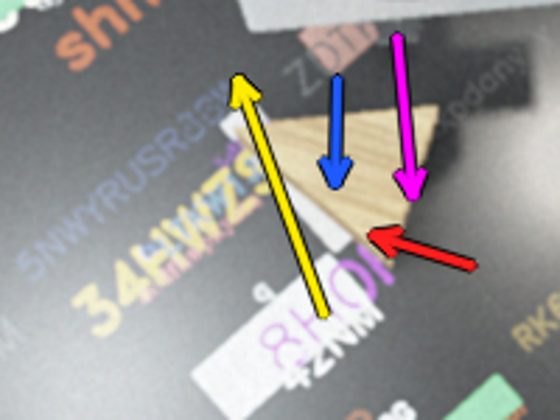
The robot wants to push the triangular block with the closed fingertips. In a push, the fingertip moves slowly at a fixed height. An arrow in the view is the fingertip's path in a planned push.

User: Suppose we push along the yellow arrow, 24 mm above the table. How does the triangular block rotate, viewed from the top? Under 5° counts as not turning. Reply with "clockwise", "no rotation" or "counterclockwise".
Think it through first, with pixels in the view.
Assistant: The push goes from [324, 314] to [238, 79].
In the view, it goes mostly up.
The center of mass is at [353, 171]. Projected to the push's height, it's at [352, 166].
The push's line passes left of the center of mass.
Pushing up, left of the center of mass, turns it clockwise.
Answer: clockwise
